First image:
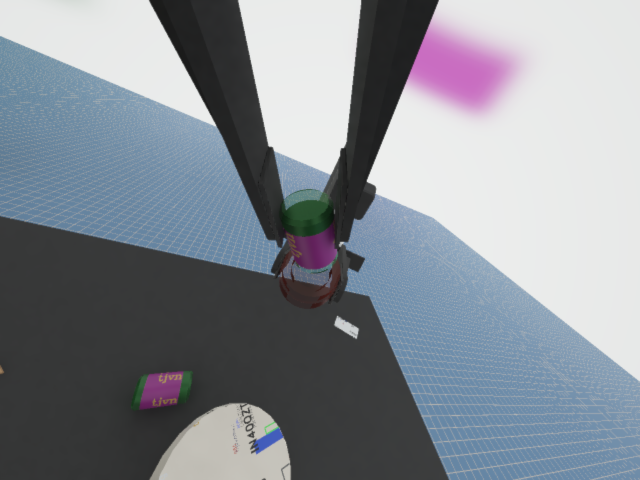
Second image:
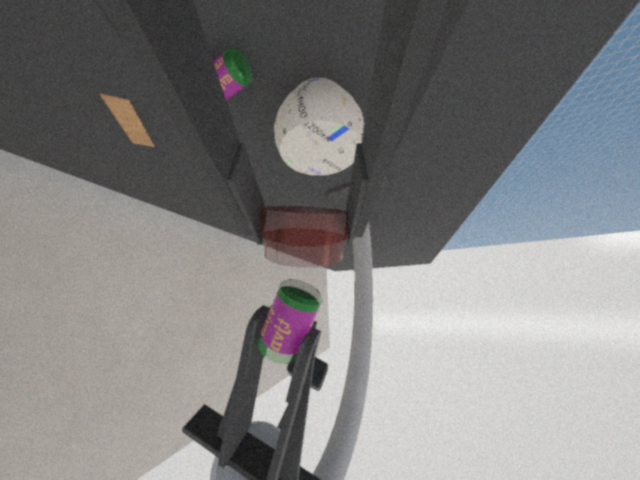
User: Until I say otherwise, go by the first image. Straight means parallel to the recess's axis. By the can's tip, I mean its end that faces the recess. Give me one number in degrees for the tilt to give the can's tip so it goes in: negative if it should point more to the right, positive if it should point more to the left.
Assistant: +19.0°
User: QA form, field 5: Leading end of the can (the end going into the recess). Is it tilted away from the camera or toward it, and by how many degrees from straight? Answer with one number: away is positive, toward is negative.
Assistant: -2.4°
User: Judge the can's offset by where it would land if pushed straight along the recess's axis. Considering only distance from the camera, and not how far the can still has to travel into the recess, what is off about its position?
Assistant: It is too close to the camera
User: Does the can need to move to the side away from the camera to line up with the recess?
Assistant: Yes
